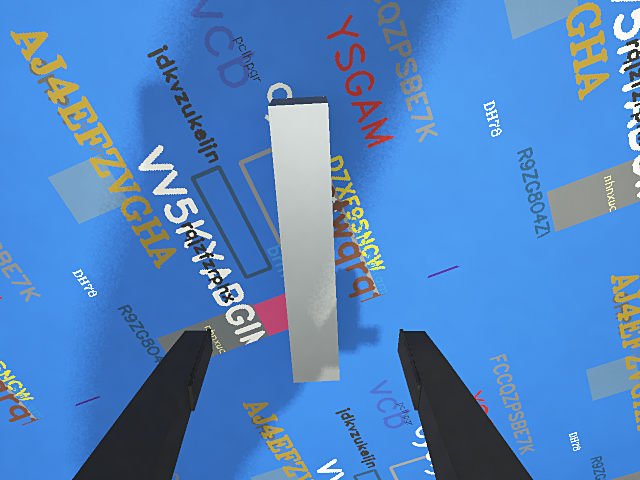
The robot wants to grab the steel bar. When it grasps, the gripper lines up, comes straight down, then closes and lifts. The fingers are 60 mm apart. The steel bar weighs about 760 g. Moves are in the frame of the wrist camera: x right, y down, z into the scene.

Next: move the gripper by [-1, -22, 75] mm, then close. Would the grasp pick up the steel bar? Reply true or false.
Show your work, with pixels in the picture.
Open fingertips: [246, 260] and [369, 261]
Their height above the table: 29 mm
Way in: clear.
Between the pads: nothing. They close 3 mm short of it.
Answer: false

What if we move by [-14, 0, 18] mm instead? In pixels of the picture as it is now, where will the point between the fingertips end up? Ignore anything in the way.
[269, 328]

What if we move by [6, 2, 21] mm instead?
[323, 332]

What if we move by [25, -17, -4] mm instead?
[384, 287]

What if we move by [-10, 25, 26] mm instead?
[281, 390]

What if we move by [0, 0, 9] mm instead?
[306, 333]

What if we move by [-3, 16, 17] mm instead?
[299, 374]

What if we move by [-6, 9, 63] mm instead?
[295, 329]

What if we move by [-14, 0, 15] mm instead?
[267, 330]
